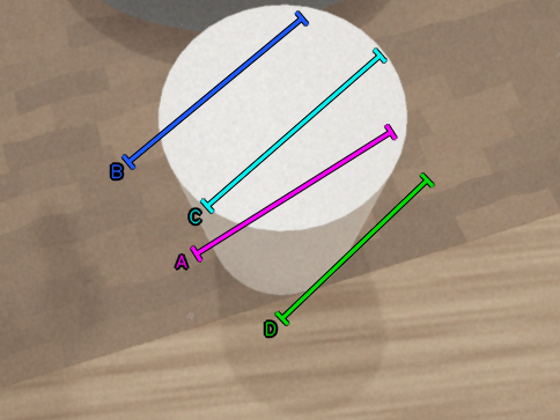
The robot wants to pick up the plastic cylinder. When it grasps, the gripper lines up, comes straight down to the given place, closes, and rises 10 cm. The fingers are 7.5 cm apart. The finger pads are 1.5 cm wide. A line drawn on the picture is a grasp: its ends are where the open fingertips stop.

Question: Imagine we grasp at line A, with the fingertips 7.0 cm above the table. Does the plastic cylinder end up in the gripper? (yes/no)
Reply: yes
